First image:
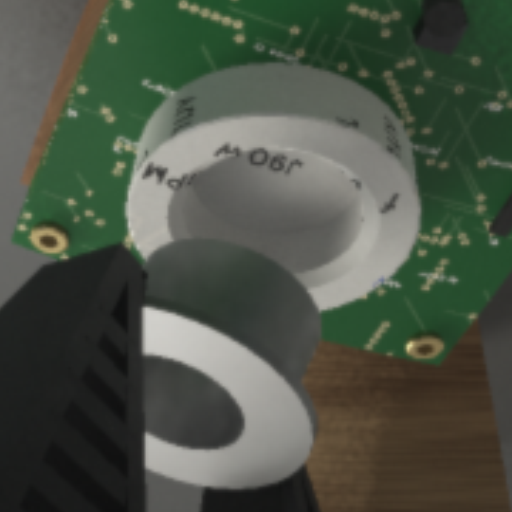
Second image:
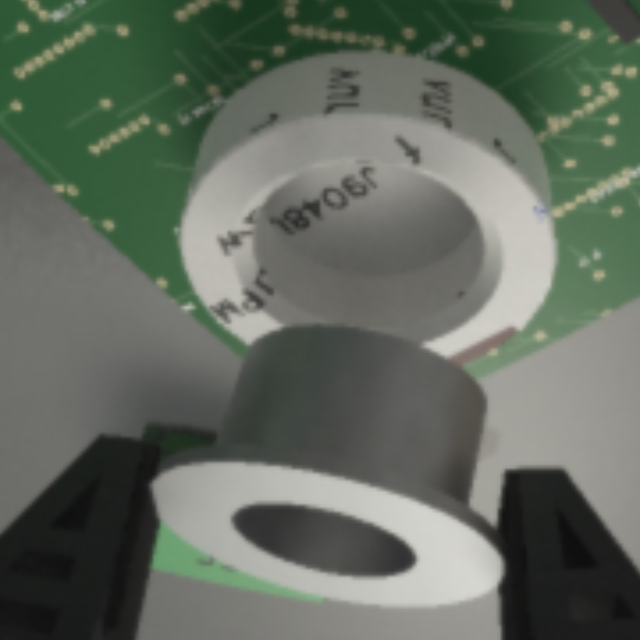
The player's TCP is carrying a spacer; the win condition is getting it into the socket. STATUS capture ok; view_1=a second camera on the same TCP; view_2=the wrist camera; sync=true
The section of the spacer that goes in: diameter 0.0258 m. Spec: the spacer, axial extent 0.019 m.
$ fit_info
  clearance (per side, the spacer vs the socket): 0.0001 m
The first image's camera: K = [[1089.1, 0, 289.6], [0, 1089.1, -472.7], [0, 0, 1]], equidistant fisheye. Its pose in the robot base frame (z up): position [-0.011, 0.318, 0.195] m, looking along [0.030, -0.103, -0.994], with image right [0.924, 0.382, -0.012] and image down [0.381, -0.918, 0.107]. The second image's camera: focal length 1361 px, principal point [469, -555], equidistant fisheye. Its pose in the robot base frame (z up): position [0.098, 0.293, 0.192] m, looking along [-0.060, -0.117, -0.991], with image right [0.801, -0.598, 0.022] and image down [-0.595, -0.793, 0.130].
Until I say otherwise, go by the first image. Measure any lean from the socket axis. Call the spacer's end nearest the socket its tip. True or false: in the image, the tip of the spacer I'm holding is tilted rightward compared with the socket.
True

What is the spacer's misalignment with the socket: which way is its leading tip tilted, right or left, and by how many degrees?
Right, 17.1 degrees

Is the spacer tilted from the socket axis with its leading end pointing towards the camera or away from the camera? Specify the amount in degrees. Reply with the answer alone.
away, 1.2 deg

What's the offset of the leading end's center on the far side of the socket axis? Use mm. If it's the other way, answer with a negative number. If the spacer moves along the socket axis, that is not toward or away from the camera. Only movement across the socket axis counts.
4

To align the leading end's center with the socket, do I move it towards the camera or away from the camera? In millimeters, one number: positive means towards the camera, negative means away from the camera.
4

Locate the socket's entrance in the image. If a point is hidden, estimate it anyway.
[273, 224]

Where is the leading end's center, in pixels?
[228, 308]

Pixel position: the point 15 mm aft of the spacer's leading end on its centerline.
[185, 381]

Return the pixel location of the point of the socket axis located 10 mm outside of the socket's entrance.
[271, 271]

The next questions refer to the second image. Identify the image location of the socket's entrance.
[367, 260]

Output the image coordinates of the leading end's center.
[364, 388]

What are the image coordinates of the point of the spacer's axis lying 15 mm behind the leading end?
[333, 507]

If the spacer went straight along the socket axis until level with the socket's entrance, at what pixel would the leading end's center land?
[369, 300]

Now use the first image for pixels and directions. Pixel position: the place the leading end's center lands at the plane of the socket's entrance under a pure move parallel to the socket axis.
[234, 239]
